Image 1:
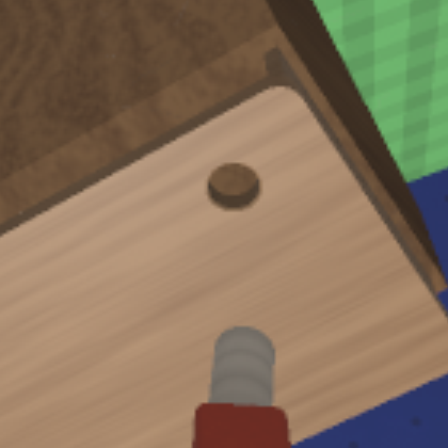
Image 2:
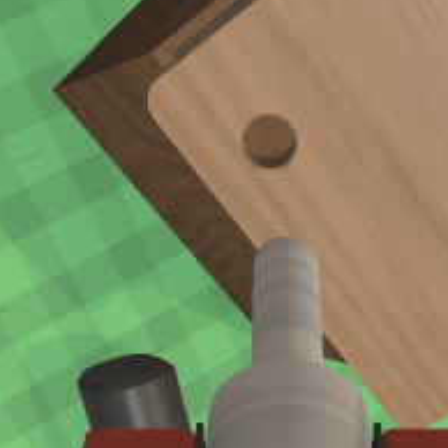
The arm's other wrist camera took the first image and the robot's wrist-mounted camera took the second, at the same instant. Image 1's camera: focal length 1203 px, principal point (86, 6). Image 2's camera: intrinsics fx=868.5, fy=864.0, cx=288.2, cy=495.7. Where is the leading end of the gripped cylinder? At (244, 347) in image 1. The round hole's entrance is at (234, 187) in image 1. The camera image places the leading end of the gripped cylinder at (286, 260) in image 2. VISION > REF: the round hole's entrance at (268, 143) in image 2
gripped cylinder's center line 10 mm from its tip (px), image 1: (241, 394)
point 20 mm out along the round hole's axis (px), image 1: (240, 251)
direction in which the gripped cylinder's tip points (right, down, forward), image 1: [0.17, -0.37, 0.91]
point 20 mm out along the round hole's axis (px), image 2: (266, 194)
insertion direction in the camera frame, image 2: [0.00, -0.69, 0.73]
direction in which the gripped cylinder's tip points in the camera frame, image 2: [-0.01, -0.76, 0.65]
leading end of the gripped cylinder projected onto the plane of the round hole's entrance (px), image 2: (286, 144)
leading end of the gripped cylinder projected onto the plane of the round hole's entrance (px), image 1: (231, 202)
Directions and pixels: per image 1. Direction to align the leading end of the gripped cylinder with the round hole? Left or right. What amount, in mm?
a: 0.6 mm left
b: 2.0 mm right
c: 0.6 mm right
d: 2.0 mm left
c
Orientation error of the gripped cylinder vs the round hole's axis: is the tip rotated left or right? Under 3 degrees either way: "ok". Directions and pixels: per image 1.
right
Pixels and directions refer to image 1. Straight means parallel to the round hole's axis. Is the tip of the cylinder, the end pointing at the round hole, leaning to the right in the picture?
Yes
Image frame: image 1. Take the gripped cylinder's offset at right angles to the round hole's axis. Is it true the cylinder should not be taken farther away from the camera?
Yes
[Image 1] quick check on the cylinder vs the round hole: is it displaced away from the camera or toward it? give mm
away from the camera, 2.9 mm
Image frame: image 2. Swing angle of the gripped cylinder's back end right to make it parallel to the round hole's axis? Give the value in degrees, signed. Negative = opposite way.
-1
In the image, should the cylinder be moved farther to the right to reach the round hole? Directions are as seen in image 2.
No
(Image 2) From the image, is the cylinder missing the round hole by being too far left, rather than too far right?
No
